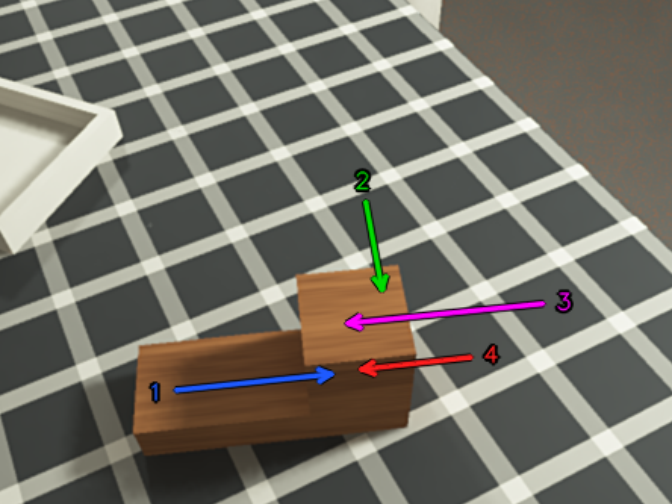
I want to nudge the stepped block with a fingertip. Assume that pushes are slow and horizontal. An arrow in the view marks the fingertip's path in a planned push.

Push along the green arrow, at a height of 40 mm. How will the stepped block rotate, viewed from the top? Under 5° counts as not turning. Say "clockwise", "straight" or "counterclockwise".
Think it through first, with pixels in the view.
The push goes from (365, 201) to (382, 289).
In the view, it goes mostly down.
The center of mass is at (303, 368). Projected to the push's height, it's at (299, 327).
The push's line passes right of the center of mass.
Pushing down, right of the center of mass, turns it clockwise.
Answer: clockwise
